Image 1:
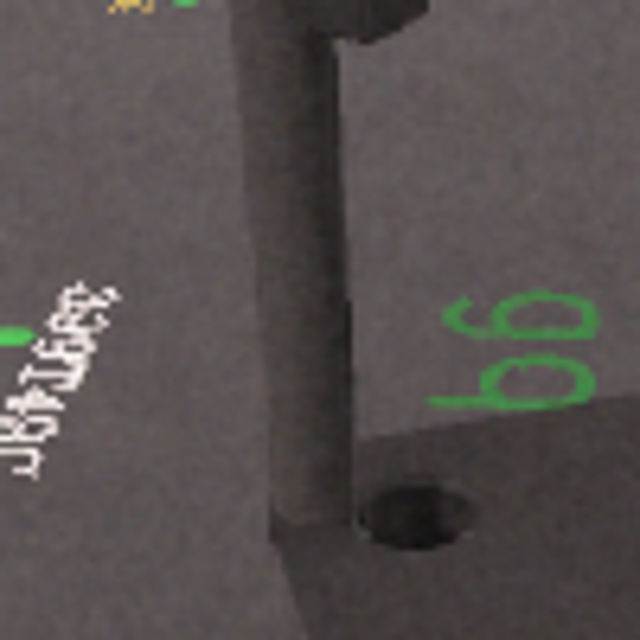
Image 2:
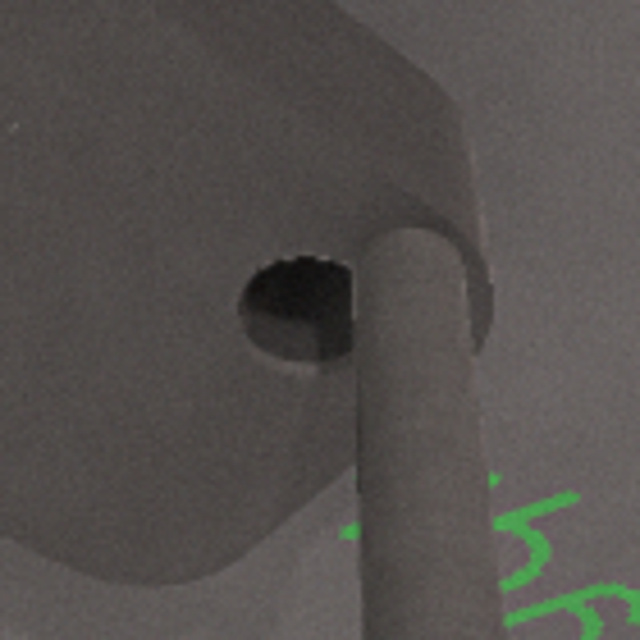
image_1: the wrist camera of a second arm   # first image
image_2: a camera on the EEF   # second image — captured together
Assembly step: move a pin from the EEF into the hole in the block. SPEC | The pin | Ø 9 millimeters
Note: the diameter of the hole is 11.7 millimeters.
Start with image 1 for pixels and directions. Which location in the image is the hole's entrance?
[416, 511]
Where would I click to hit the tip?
[316, 499]
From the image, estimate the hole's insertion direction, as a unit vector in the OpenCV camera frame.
[0.06, 0.77, 0.64]
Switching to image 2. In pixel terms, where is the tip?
[407, 274]
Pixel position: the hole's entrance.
[307, 317]
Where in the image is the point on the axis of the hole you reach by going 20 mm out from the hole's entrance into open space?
[305, 490]
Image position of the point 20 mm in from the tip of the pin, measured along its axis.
[420, 450]
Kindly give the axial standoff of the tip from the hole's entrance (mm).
1.8
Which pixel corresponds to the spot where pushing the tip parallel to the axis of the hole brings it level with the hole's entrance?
[406, 260]
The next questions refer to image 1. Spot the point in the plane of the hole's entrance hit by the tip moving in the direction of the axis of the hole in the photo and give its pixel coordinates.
[317, 513]
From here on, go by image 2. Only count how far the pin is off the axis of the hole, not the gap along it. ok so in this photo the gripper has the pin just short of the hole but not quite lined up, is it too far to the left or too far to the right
too far to the right
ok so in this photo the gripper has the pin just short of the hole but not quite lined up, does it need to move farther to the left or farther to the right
farther to the left
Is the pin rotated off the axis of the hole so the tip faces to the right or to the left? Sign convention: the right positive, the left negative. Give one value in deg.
0
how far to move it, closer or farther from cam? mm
farther, 5.6 mm
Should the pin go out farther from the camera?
Yes
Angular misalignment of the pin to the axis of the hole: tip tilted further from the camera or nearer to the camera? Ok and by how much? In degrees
0°
